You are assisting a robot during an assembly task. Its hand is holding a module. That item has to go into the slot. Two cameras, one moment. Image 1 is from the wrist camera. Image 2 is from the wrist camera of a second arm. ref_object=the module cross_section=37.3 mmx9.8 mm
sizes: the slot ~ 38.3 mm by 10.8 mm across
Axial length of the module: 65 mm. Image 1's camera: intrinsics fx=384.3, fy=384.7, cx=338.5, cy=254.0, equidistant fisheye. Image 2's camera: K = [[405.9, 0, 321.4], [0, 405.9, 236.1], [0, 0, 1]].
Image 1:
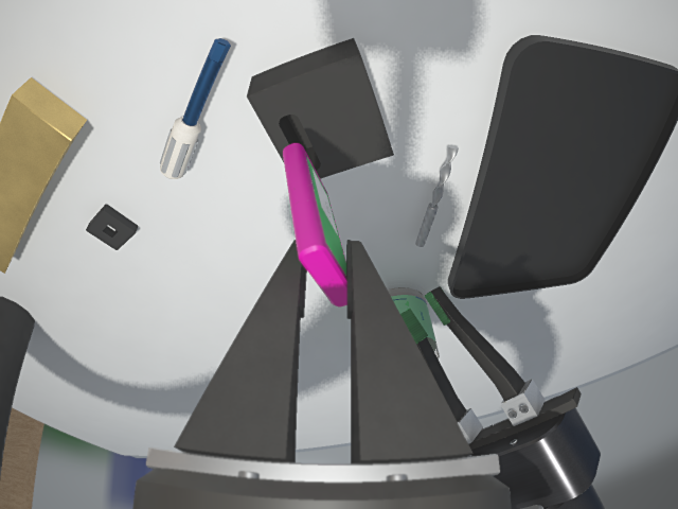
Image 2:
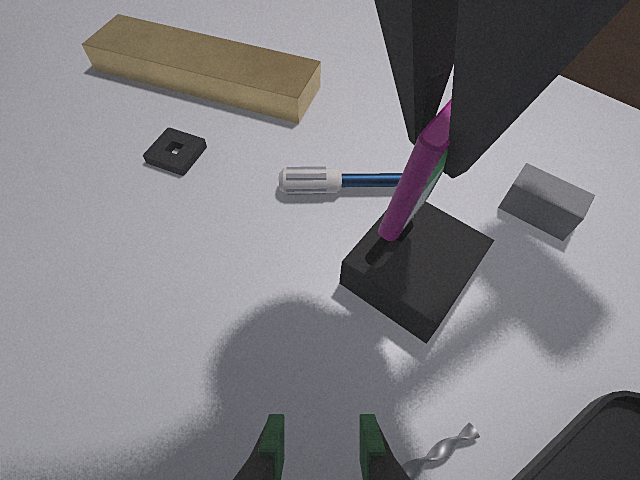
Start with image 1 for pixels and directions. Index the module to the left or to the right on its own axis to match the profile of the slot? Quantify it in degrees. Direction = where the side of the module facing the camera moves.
right, 1°
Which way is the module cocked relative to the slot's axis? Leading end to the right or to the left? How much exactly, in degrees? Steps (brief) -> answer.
Leading end at (306, 173)
50 mm back along its center line: (323, 250)
If it were straight, that would be at (309, 254)
The difference has a component of 13.8 px to the right
At about 2.66 px/mm, that's 13.8 / 2.66 = 5.2 mm
Its rear end leans asin(5.2 / 50) = 6° that way, so its leading end points to the left
So: left, 6°
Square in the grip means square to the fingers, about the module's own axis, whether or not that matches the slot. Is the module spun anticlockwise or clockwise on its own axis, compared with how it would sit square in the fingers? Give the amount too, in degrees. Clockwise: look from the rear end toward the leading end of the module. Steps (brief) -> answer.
Across its leading end, its midline runs from (298, 176) to (313, 170)
Square in the fingers, that would run from (298, 174) to (314, 172)
So it's rolled about 23° anticlockwise
So: anticlockwise, 23°
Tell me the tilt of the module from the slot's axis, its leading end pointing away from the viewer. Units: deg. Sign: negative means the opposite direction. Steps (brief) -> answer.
Leading end at (306, 173)
50 mm back along its center line: (323, 250)
If it were straight, that would be at (309, 254)
The difference has a component of 2.5 px toward the viewer
At about 1.74 px/mm, that's 2.5 / 1.74 = 1.4 mm
Its rear end leans asin(1.4 / 50) = 2° that way, so its leading end points away from the viewer
So: 2
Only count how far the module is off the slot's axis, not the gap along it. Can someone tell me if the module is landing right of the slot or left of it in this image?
It's landing right of it.
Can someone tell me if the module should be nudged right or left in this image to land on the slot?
It should be nudged left.
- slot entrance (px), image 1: (300, 144)
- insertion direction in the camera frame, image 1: [-0.09, -0.76, 0.65]
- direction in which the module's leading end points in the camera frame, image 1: [-0.19, -0.73, 0.66]
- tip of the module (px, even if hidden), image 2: (403, 213)
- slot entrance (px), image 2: (389, 241)
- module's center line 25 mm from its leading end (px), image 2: (419, 182)
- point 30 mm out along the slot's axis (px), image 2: (399, 207)
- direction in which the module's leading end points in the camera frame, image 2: [-0.09, 0.48, 0.87]
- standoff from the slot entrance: 27.0 mm
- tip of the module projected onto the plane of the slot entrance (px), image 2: (394, 243)
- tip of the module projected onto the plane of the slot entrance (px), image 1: (305, 142)
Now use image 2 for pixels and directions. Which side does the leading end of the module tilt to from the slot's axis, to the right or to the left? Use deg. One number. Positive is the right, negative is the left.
-6
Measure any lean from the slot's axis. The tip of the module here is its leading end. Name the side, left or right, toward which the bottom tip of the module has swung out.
left
